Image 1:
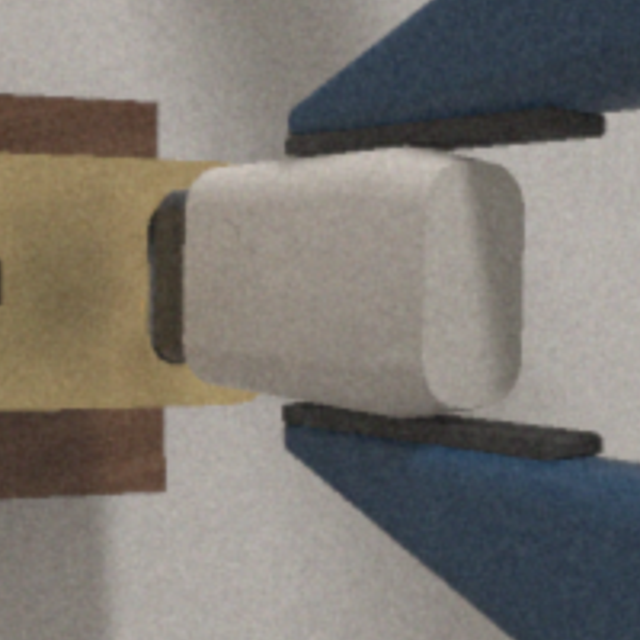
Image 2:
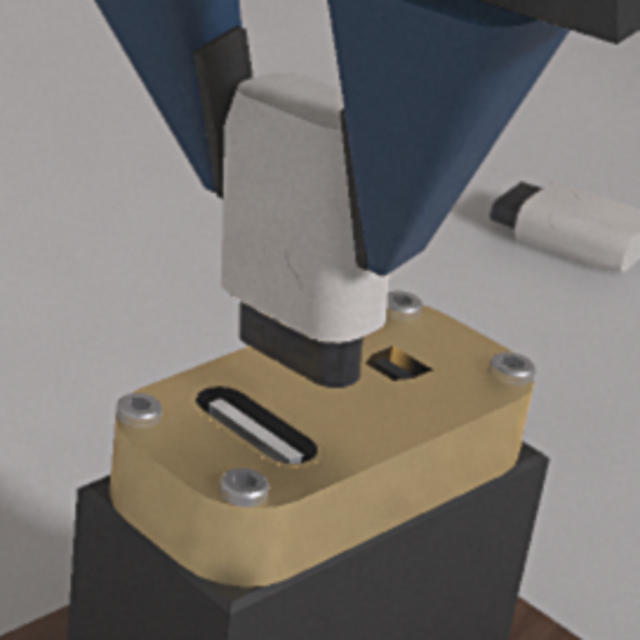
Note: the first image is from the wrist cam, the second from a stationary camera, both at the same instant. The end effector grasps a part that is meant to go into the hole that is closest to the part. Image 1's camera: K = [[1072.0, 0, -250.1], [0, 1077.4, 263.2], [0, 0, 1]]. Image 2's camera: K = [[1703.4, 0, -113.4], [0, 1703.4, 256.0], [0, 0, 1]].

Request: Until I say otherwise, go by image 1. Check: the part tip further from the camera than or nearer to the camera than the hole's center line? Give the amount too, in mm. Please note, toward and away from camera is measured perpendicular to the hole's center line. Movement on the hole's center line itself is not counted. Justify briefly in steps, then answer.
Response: Image 1: leading end at (179, 274), hole at (175, 283)
Image 2: leading end at (297, 356), hole at (255, 424)
Let g be the gap along the axis, d the offset away from image 1's camera, and s the offset downward in image 1
s ≈ -1.1 mm
In image 1 it looks 0.6 mm out along the axis: 0.58 g + 0.82 d = 0.6
In image 2 it looks 10.7 mm out along the axis: 0.83 g - 0.43 d + 0.35 s = 10.7
Solving: g = 10.1 mm, d = -6.4 mm
Answer: nearer, 6.4 mm
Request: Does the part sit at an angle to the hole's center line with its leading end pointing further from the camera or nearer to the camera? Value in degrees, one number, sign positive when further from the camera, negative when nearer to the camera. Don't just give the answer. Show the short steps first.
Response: If it were straight, the part would be seen about 35° from end-on
It's seen about 37° from end-on
Its back end leans 37 - 35 = 2° further from the camera, so its leading end points nearer to the camera
Answer: -2
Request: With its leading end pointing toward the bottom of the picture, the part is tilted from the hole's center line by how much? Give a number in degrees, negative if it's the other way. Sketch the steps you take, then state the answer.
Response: Leading end at (179, 274)
30 mm back along its center line: (377, 281)
If it were straight, that would be at (368, 261)
The difference has a component of 20.0 px toward the bottom of the picture
At about 10.17 px/mm, that's 20.0 / 10.17 = 2.0 mm
Its back end leans asin(2.0 / 30) = 4° that way, so its leading end points toward the top of the picture
Answer: -4
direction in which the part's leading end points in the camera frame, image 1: [-0.27, -0.01, 0.96]
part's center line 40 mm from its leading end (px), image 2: (311, 103)
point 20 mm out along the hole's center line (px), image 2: (269, 308)
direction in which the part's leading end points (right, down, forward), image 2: [0.06, 0.89, 0.46]
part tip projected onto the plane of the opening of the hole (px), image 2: (290, 412)
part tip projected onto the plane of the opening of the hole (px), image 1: (133, 278)
